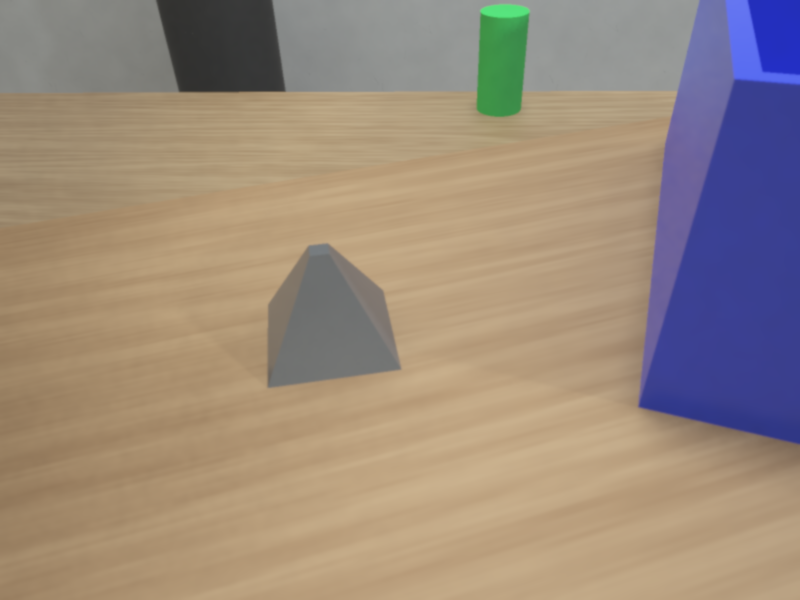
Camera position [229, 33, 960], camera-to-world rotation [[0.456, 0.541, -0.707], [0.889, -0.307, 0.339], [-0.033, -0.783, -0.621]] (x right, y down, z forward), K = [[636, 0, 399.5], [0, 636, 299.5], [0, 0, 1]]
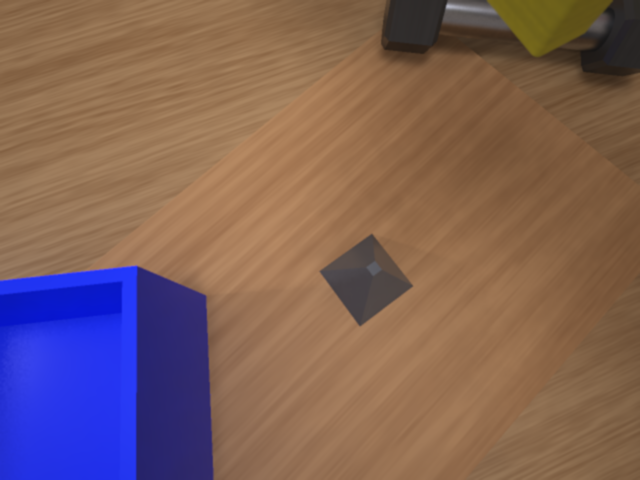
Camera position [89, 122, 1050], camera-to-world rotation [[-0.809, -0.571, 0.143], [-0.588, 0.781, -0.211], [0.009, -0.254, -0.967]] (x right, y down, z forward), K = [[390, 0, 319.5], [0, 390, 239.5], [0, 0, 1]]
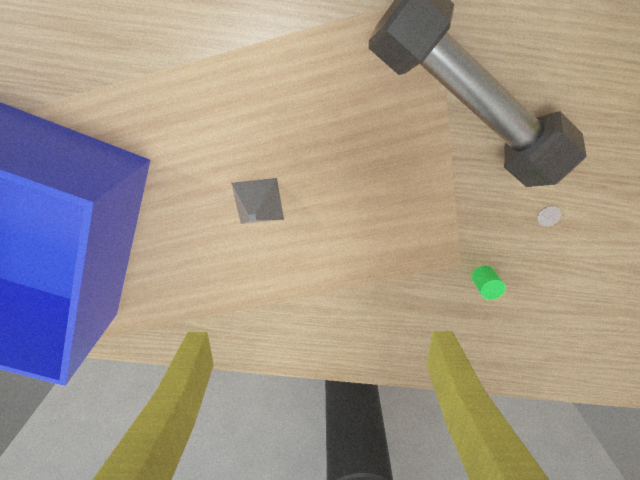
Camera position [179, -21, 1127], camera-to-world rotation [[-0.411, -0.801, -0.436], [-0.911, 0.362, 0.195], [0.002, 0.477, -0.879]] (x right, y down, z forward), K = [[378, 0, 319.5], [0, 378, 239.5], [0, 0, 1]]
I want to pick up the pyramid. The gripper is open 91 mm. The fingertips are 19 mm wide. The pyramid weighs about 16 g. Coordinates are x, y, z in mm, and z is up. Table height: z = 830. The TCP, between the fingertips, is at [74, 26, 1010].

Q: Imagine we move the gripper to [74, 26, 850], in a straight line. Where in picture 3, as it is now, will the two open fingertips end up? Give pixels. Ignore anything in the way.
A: [262, 200] and [377, 200]

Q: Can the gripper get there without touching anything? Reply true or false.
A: false

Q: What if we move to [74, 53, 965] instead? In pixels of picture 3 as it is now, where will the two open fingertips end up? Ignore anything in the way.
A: [189, 303] and [359, 302]

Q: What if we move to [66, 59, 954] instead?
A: [192, 305] and [351, 305]

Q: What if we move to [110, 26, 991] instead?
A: [175, 258] and [393, 257]
